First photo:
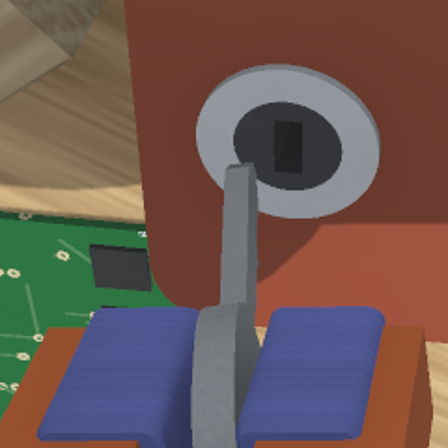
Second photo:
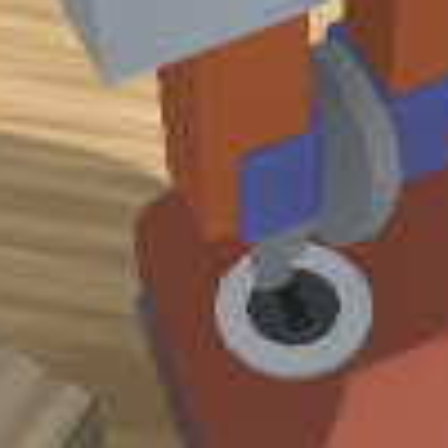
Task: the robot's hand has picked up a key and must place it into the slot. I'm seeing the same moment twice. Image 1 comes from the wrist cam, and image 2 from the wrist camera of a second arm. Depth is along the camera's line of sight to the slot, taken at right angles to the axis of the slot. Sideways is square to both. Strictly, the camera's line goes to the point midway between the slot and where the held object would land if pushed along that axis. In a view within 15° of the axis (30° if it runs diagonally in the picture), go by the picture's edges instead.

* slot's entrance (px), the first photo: (287, 147)
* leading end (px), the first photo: (243, 169)
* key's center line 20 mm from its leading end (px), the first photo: (239, 310)
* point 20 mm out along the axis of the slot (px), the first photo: (249, 257)
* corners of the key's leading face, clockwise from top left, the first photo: (229, 164), (253, 161), (256, 174), (233, 177)
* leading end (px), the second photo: (264, 281)
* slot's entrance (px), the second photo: (293, 306)
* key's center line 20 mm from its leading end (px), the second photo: (301, 206)
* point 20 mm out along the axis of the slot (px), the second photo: (293, 222)
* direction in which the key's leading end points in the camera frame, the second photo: [-0.17, 0.44, 0.88]
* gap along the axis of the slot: 7 mm
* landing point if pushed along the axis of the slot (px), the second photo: (265, 307)
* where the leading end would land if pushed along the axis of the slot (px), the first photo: (255, 136)

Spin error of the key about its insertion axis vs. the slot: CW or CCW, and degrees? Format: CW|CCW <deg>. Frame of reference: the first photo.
CCW 7

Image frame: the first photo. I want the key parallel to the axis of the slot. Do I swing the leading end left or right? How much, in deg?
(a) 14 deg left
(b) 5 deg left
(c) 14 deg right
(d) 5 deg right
c

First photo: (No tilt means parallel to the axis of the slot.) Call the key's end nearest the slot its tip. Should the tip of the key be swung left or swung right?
It should be swung right.

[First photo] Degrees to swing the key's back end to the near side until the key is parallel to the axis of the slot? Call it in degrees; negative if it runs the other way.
+5

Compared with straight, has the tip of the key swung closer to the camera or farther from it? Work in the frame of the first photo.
closer

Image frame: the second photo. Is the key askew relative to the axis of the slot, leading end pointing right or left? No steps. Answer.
left

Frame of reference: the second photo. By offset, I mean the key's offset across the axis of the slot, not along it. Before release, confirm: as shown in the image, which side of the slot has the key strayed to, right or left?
Left

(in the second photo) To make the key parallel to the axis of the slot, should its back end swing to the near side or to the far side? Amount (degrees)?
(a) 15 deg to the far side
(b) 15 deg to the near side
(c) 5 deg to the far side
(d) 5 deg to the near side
c

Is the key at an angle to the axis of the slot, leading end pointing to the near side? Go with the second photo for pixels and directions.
no
